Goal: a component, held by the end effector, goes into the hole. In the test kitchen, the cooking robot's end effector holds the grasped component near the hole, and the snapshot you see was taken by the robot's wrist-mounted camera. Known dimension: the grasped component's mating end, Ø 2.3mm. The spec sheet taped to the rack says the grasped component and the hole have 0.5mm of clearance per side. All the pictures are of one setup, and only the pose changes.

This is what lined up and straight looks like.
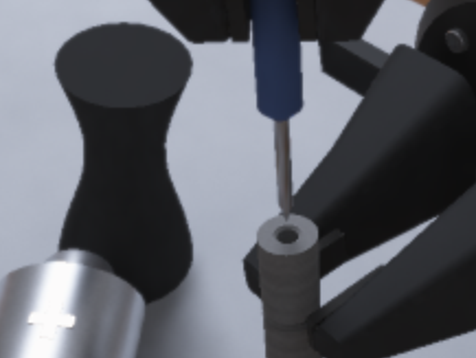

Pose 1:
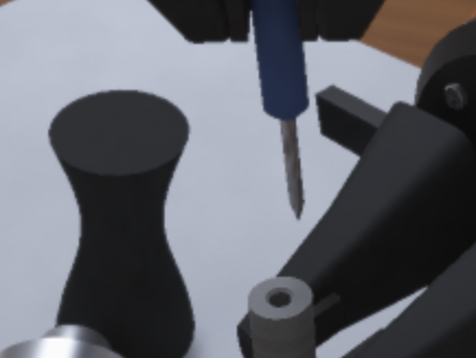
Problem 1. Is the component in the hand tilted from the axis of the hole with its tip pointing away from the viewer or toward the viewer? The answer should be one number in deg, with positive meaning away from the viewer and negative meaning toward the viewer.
5
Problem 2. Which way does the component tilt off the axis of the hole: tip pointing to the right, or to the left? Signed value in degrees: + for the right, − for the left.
2
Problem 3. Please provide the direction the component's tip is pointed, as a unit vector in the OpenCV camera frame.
[0.06, 0.84, 0.53]

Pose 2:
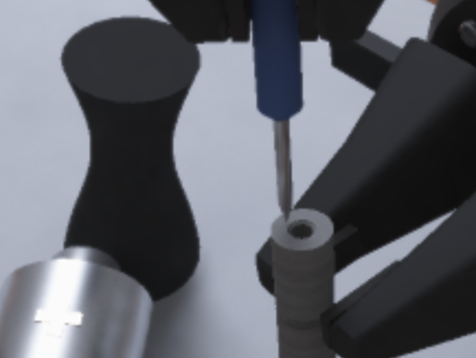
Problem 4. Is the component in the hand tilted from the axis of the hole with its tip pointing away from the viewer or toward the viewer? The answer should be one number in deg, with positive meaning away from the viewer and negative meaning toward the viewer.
0
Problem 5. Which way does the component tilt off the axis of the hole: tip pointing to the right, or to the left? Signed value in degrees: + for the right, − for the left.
0
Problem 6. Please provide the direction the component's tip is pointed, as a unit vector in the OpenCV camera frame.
[0.01, 0.85, 0.53]

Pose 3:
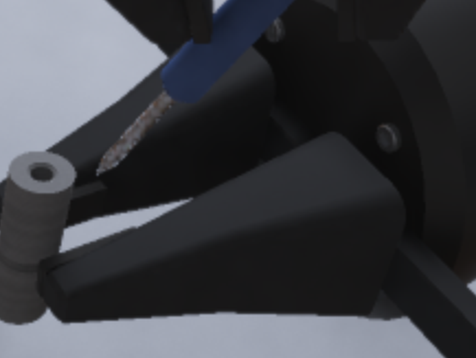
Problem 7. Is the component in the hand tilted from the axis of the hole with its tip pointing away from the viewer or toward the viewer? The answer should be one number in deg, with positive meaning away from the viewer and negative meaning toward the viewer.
3
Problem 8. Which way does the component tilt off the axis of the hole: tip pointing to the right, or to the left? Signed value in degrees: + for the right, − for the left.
-23
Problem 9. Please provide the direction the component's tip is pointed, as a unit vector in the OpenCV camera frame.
[-0.66, 0.63, 0.41]

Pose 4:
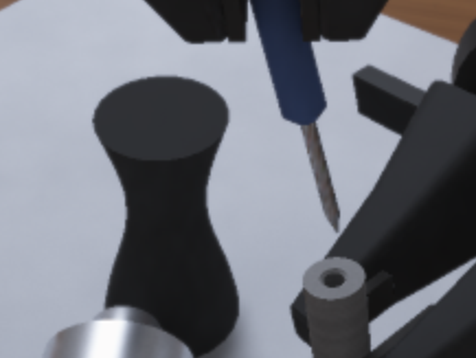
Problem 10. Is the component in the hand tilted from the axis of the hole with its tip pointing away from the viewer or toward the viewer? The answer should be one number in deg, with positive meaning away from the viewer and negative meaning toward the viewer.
-4
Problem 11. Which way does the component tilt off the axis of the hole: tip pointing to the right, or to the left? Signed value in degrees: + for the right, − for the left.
8
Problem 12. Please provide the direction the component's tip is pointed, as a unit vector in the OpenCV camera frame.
[0.22, 0.88, 0.42]

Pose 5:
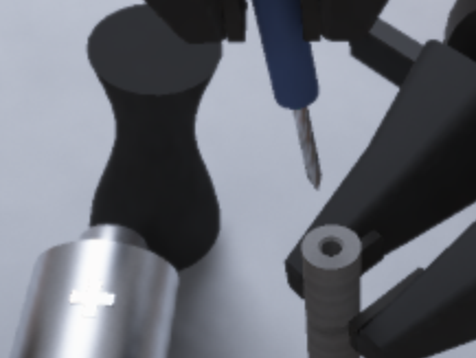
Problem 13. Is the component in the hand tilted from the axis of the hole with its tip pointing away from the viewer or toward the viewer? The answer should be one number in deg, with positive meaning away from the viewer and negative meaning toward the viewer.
5
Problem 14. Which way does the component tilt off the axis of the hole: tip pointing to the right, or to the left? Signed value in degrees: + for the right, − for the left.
6
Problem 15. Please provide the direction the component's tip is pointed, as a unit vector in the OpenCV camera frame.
[0.12, 0.73, 0.67]
